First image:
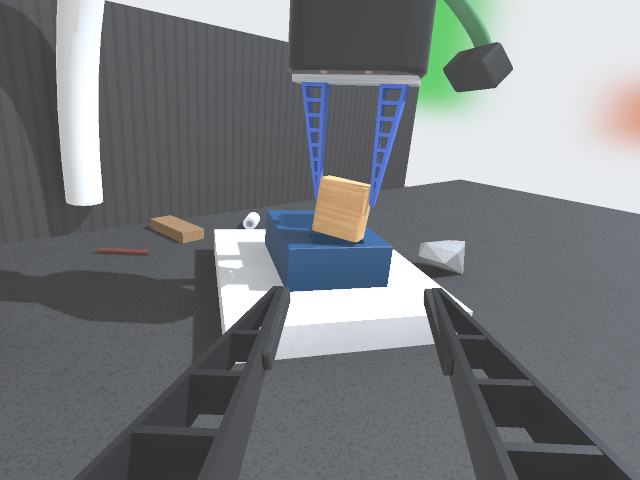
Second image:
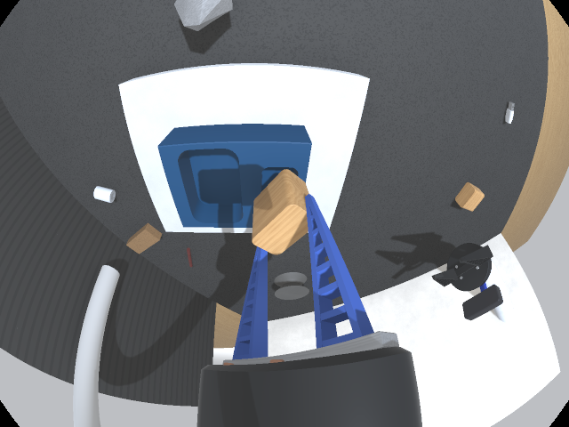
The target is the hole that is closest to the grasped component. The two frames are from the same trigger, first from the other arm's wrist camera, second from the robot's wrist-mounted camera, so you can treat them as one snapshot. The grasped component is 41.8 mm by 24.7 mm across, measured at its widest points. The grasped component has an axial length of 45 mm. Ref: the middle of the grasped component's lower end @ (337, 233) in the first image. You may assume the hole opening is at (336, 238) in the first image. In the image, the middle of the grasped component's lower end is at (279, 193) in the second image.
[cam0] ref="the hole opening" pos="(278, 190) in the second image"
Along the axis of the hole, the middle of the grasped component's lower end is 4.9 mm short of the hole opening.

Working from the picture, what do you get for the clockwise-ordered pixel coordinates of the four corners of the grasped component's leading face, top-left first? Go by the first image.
(310, 230), (320, 224), (364, 236), (356, 243)

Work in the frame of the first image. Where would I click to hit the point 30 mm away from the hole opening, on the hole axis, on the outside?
(339, 204)

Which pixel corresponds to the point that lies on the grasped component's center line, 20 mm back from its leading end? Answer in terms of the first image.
(342, 211)

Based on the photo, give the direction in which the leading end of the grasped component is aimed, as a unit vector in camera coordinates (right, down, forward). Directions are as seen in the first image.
[-0.17, 0.94, 0.29]

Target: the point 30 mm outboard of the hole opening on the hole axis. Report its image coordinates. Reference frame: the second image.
(281, 216)

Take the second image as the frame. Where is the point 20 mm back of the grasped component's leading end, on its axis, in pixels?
(281, 208)

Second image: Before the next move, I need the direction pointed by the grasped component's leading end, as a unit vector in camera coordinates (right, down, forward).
[-0.08, -0.63, 0.78]

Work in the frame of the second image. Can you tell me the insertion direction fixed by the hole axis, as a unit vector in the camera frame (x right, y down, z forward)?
[-0.07, -0.70, 0.71]

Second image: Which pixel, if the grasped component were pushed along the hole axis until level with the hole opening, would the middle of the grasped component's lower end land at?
(279, 189)

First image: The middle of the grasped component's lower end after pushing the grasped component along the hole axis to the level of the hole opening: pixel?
(337, 238)

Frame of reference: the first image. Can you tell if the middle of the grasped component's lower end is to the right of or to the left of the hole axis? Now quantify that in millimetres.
1.1 mm right

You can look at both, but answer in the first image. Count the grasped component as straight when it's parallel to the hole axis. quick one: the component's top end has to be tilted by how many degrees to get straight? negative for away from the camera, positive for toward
+2°

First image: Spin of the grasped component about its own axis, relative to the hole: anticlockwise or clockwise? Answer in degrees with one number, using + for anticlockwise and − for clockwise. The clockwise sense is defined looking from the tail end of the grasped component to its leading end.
-38

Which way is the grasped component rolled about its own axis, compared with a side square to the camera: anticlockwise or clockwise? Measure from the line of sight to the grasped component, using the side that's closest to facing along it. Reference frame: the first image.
clockwise

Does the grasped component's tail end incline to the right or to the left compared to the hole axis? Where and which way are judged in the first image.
right

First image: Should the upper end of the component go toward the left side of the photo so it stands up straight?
Yes

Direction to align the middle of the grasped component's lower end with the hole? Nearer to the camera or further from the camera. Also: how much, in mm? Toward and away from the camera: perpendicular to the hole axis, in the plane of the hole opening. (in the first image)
0.3 mm nearer

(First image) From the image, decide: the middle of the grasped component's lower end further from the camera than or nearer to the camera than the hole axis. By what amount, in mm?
0.3 mm further

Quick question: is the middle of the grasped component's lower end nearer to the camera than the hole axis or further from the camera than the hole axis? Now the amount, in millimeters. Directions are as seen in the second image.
1.1 mm nearer
